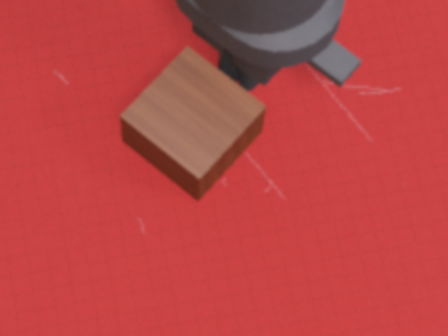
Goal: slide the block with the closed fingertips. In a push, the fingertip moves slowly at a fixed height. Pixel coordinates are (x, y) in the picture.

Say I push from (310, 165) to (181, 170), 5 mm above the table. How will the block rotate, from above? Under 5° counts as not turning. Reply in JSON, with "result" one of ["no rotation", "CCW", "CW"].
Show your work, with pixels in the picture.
In the picture, it goes mostly left.
The center of mass is at (192, 124). Projected to the push's height, it's at (192, 132).
The push's line passes below the center of mass.
Pushing left, below the center of mass, turns it clockwise.
Answer: {"result": "CW"}
